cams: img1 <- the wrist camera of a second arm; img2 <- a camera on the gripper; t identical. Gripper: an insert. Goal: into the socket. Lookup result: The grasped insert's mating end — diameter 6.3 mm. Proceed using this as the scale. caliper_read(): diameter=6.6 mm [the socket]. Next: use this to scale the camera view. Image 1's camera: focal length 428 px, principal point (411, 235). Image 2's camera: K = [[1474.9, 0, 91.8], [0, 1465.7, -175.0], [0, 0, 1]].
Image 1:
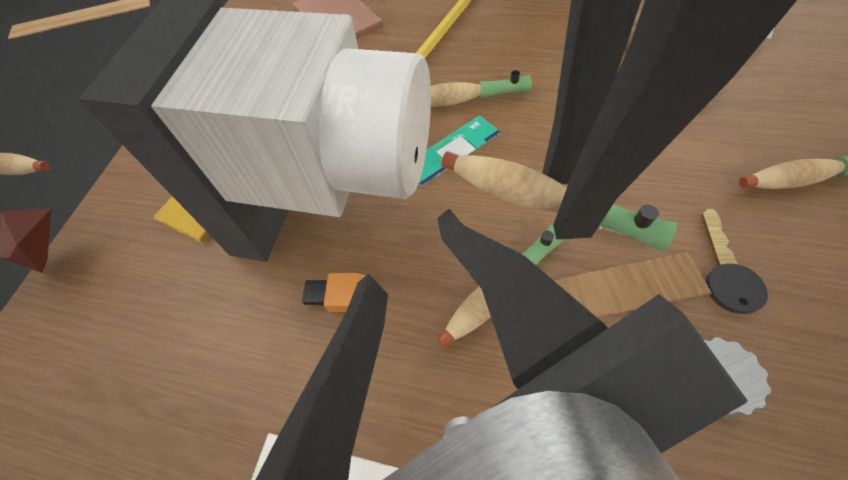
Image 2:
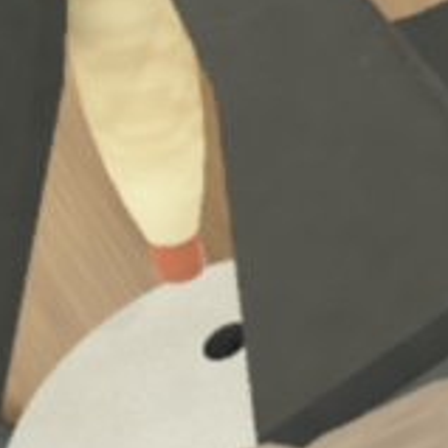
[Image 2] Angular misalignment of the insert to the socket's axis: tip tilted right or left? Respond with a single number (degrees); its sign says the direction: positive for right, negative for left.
-15
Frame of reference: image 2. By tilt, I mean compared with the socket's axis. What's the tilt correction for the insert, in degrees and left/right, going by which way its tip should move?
15° right
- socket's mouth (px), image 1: (416, 155)
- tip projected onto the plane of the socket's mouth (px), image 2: (219, 337)
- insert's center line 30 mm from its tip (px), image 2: (130, 47)
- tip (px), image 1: (444, 158)
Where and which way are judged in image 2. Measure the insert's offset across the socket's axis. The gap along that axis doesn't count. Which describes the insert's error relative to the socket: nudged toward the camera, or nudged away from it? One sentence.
It's nudged away from the camera.
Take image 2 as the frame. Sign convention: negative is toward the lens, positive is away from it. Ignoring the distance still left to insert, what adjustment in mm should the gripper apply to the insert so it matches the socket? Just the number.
-1.5
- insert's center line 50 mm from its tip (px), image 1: (573, 203)
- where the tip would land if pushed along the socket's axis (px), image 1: (416, 155)
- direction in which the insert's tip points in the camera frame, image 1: [-0.89, -0.37, 0.28]
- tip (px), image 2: (180, 269)
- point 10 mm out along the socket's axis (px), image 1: (441, 157)
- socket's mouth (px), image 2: (226, 341)
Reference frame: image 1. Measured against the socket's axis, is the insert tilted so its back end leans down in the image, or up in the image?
down
